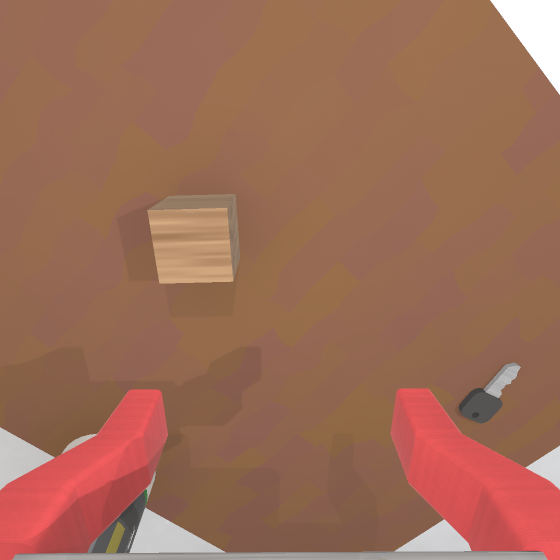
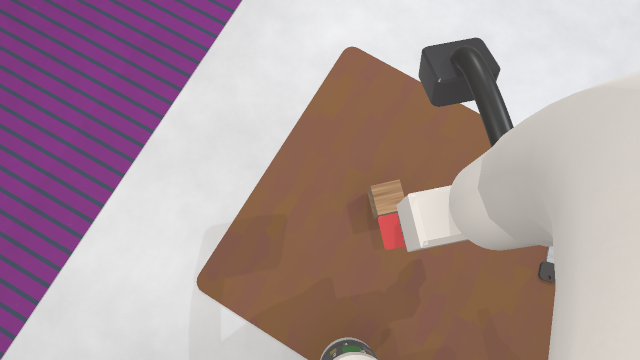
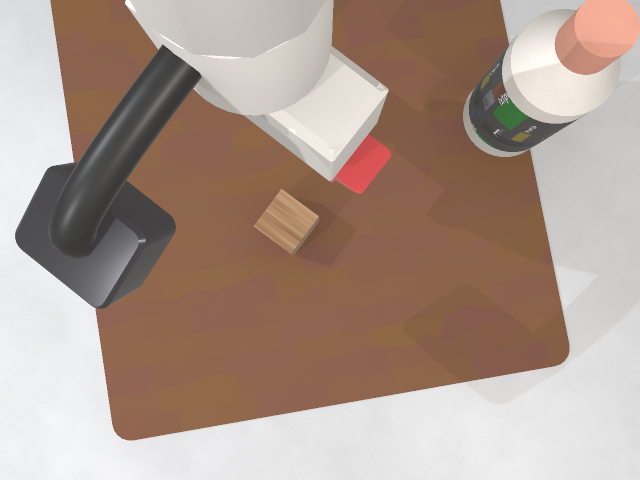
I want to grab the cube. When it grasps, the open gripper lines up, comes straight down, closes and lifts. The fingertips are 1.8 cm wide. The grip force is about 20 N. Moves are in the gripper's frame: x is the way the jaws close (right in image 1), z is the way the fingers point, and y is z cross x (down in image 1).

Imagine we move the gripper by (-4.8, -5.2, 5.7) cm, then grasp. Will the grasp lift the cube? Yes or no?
Yes

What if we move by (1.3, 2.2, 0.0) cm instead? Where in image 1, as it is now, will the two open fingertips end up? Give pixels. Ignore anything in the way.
(213, 467) and (426, 466)

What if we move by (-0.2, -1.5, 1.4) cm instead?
(164, 346) and (379, 345)

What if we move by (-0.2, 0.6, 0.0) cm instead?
(159, 430) and (383, 429)

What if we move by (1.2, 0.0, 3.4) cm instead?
(221, 351) and (400, 350)

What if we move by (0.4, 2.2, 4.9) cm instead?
(211, 373) and (366, 373)

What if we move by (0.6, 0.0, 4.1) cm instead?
(208, 341) and (379, 340)

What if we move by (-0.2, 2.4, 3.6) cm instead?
(190, 398) and (357, 398)
